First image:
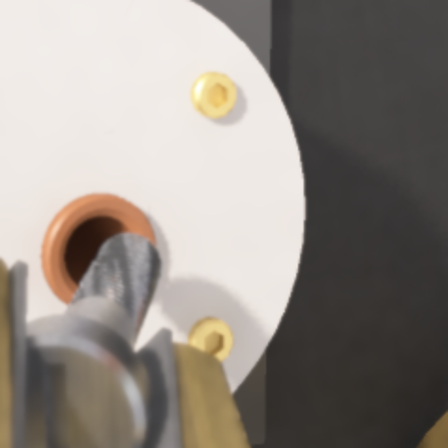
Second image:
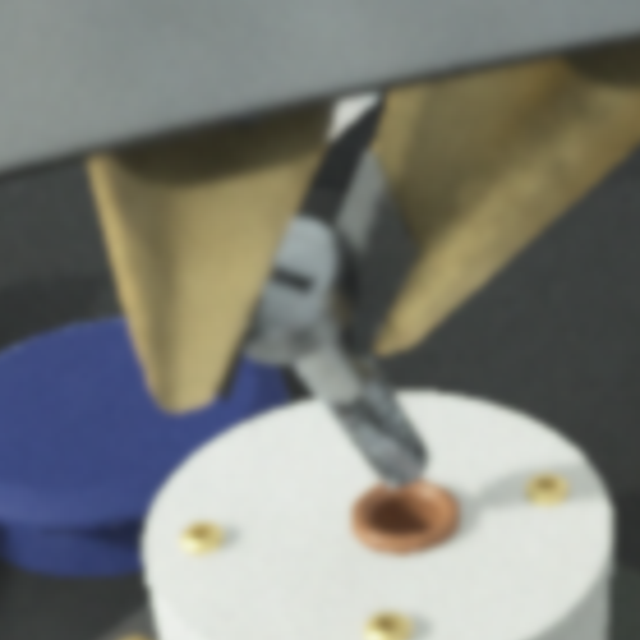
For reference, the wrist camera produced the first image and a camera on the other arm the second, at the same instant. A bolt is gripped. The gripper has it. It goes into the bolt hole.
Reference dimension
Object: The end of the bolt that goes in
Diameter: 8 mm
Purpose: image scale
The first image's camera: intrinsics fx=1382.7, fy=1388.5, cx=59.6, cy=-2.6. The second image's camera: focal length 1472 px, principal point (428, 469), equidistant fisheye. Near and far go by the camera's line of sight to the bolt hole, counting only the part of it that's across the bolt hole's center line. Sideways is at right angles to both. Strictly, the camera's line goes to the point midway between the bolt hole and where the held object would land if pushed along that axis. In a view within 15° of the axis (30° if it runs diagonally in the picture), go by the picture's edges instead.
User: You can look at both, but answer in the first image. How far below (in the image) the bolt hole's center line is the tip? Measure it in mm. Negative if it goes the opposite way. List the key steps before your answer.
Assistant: Tip at (130, 264), bolt hole at (103, 255)
Gap along the axis ≈ 7.1 mm
Pushed straight in, it lands at (107, 251)
Its miss has a component of 5.5 px up in the image
Scale that way ≈ 8.24 px/mm
Offset = 5.5 / 8.24 = 0.7 mm
=> -0.7
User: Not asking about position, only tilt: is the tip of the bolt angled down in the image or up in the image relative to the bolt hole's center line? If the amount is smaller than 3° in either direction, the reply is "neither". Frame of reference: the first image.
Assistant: up
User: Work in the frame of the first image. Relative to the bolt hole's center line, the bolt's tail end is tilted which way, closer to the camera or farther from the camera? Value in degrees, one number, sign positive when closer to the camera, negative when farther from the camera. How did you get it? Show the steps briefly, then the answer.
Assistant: Tip at (130, 264)
30 mm back along its center line: (87, 356)
If it were straight, that would be at (249, 329)
The difference has a component of 110.3 px closer to the camera
At about 9.13 px/mm, that's 110.3 / 9.13 = 12.1 mm
Its tail end leans asin(12.1 / 30) = 24° that way, so its tip points farther from the camera
=> 24
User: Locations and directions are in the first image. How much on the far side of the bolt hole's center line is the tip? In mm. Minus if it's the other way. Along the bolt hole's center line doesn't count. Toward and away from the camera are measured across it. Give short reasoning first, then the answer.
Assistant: The first image: tip at (130, 264), bolt hole at (103, 255)
The second image: tip at (402, 461), bolt hole at (404, 508)
Let g be the gap along the axis, d the offset away from the first image's camera, and s the offset downward in the first image
s ≈ -0.7 mm
In the first image it looks 3.2 mm out along the axis: 0.42 g + 0.91 d = 3.2
In the second image it looks 6.1 mm out along the axis: 0.8 g + 0.2 d - 0.57 s = 6.1
Solving: g = 7.1 mm, d = 0.3 mm
=> 0.3
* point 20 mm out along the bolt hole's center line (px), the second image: (396, 379)
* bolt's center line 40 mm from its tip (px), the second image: (291, 300)
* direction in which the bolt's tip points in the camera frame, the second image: [0.28, 0.42, 0.86]
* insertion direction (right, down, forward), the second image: [0.04, 0.81, 0.58]
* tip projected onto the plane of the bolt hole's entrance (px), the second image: (404, 505)
